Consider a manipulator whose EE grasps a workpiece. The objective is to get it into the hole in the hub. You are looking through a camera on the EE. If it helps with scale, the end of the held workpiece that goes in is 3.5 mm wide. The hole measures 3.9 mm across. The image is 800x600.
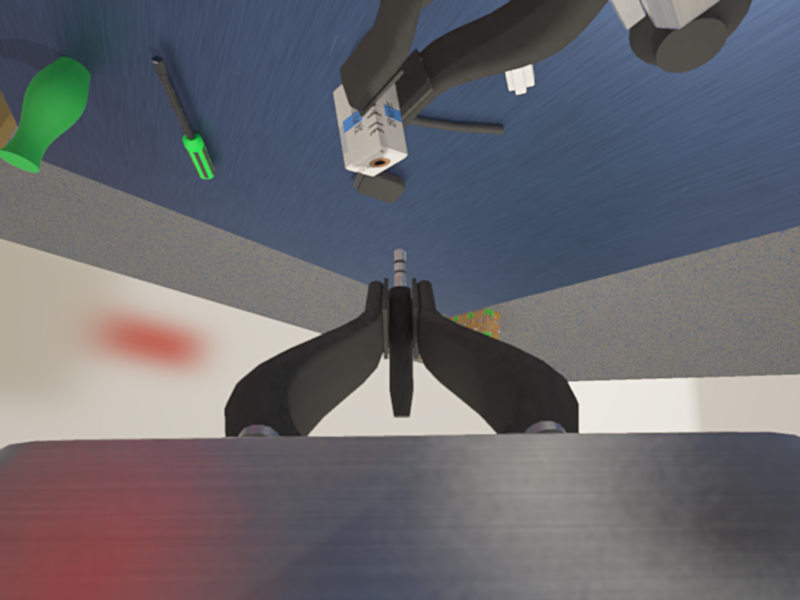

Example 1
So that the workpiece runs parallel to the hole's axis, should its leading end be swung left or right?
Left
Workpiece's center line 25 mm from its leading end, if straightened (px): (413, 328)
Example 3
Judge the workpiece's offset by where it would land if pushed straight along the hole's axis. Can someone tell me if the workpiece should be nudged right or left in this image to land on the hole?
It should be nudged left.
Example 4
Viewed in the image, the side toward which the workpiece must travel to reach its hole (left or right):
Left
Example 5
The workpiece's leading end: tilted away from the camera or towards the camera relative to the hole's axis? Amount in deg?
19° away
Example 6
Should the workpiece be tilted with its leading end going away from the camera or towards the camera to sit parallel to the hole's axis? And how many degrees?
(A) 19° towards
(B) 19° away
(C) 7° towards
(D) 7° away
A
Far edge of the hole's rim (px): (380, 165)
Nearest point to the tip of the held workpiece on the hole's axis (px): (394, 251)
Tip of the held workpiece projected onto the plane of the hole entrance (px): (384, 162)
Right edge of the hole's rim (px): (385, 161)
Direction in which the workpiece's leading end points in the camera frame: [-0.01, -0.92, 0.40]
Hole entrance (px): (379, 162)
